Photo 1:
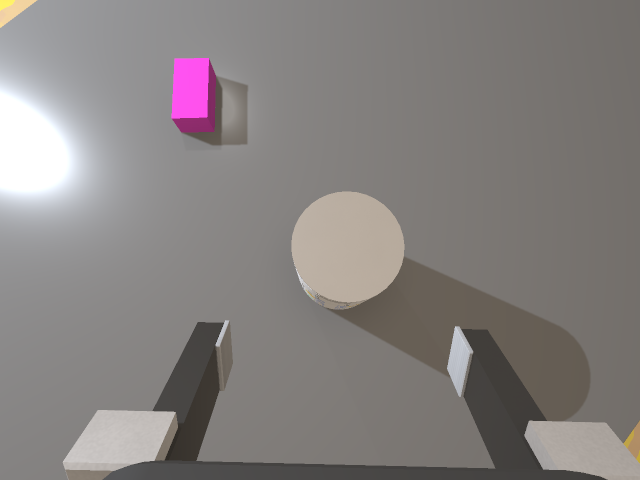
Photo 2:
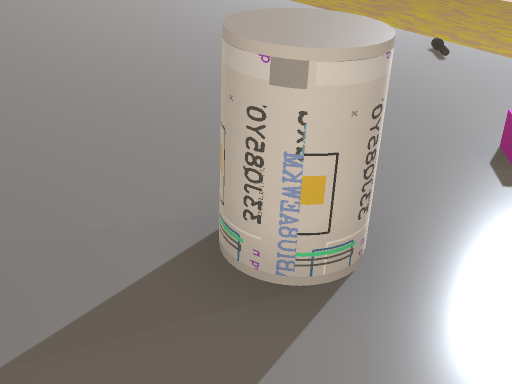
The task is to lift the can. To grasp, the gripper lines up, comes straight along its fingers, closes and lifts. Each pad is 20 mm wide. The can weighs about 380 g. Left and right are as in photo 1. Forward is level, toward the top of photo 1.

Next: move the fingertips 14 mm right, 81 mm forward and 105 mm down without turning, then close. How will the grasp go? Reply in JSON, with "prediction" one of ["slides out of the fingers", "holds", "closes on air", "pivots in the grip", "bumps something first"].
{"prediction": "holds"}
